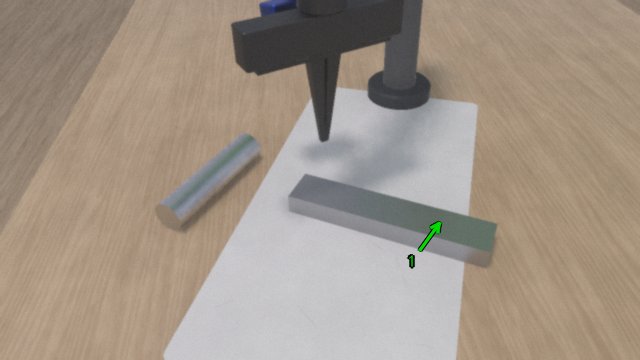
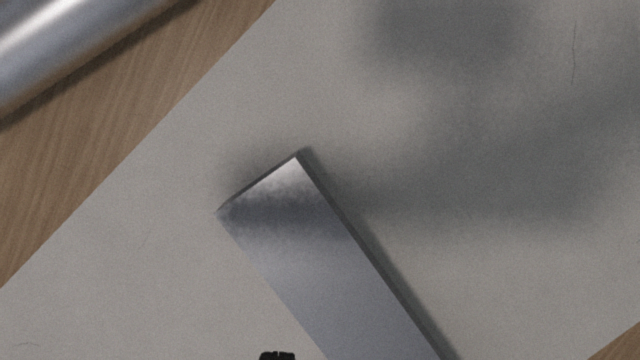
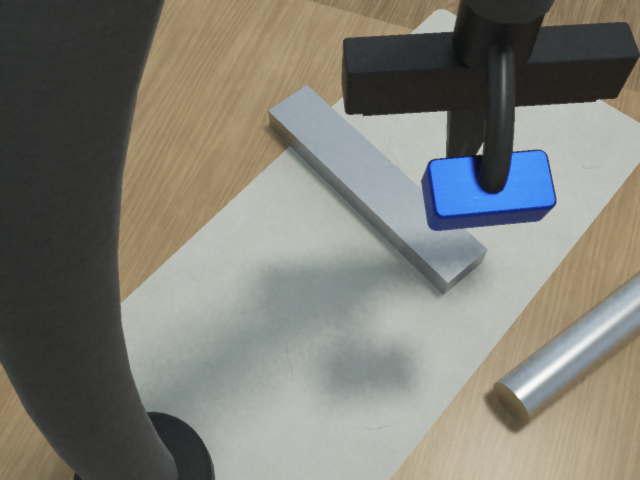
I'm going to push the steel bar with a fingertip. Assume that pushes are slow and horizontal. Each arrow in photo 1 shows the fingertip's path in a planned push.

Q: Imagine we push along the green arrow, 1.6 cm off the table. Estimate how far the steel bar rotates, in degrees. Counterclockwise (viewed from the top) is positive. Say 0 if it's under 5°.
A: 15
